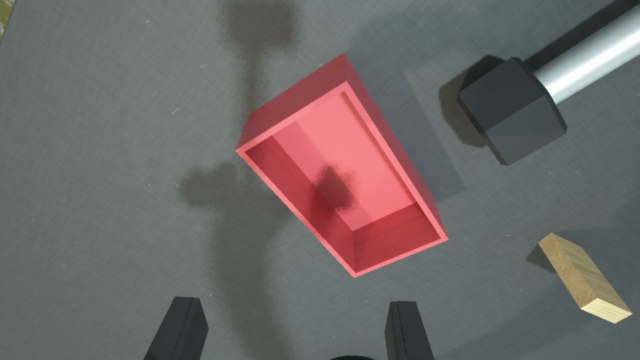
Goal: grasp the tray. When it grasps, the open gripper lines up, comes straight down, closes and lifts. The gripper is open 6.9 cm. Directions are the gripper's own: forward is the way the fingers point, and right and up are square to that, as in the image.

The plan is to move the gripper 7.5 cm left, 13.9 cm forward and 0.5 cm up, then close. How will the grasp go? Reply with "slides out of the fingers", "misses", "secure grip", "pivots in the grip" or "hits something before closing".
hits something before closing
